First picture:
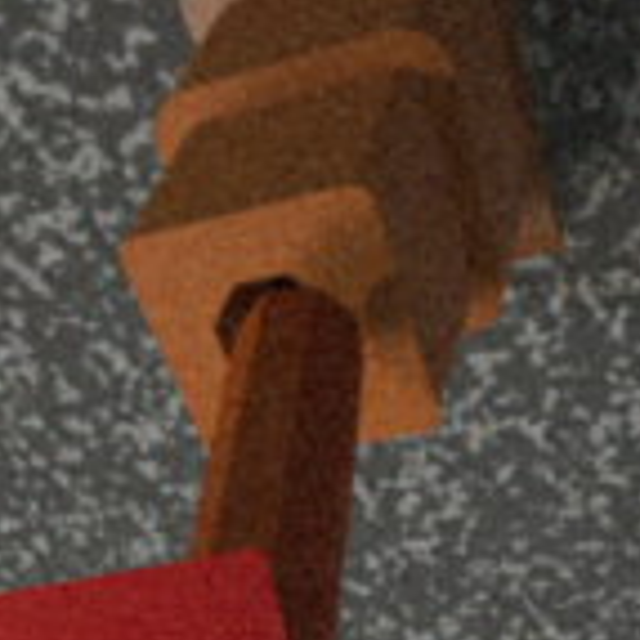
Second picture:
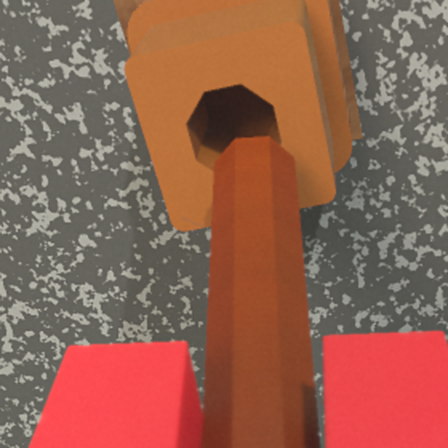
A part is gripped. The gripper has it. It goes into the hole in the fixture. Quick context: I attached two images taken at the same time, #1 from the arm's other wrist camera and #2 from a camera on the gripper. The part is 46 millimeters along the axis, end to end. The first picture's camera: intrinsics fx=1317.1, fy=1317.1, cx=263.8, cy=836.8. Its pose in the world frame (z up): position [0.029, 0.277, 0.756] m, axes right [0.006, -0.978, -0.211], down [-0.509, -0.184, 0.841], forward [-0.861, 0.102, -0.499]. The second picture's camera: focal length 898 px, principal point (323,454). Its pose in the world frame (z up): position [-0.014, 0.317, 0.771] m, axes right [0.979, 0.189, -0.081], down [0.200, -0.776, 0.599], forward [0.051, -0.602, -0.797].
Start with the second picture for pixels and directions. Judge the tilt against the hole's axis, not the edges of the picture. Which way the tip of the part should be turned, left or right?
It should be turned to the right.
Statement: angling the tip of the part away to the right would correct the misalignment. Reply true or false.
true
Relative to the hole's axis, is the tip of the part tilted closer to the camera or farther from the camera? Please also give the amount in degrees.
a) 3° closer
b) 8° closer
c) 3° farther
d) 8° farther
b
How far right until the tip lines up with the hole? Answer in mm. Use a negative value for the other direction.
-2.5
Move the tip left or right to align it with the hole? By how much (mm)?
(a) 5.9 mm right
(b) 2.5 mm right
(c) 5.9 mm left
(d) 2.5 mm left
d
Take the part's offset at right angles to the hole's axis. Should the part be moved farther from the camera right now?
No
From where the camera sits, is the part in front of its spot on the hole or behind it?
behind
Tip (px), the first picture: (301,347)
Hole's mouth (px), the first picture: (281,339)
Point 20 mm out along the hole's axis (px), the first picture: (187,568)
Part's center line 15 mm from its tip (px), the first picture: (274,509)
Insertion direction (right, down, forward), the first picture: [0.24, -0.79, 0.57]
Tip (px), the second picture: (255,175)
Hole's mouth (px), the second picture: (234,133)
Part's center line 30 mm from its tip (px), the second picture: (261,408)
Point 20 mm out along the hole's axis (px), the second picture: (213,219)
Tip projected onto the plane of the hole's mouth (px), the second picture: (258,160)
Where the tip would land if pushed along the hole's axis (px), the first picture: (316,307)
